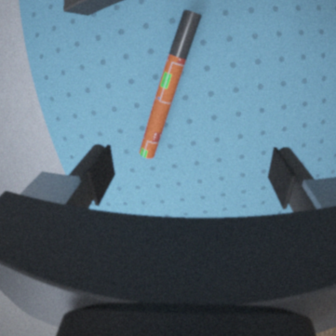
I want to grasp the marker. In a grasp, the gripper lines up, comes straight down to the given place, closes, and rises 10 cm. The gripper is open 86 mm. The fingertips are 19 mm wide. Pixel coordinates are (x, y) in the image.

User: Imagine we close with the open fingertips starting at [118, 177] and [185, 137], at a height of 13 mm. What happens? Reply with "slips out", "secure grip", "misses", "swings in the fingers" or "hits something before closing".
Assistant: slips out
